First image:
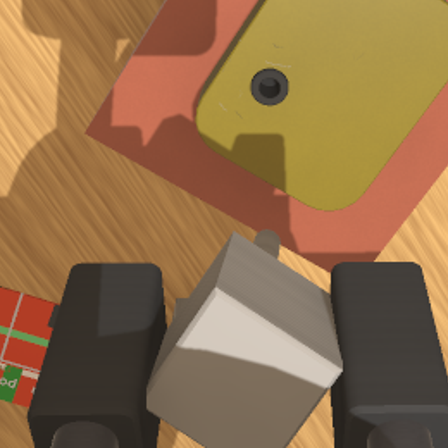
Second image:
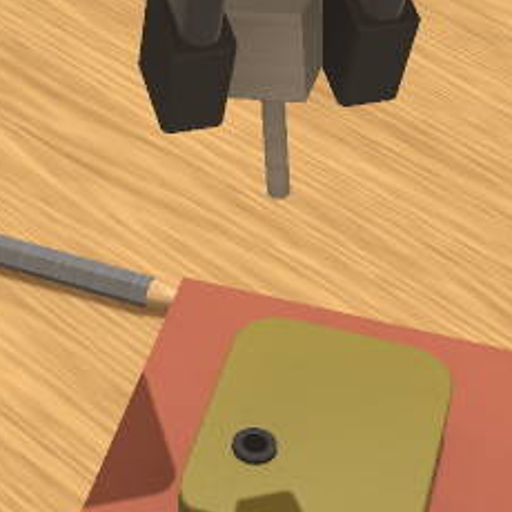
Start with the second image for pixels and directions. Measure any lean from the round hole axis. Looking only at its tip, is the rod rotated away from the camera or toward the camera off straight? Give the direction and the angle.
Toward the camera, 7°
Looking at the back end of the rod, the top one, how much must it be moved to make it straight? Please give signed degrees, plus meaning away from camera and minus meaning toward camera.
-7°
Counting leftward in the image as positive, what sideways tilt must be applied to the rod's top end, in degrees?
-8°
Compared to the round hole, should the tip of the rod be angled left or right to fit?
Left.
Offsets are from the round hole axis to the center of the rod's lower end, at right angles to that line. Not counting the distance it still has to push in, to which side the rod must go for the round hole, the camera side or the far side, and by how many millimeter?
To the far side, 2 mm.
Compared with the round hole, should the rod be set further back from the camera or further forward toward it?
Further back
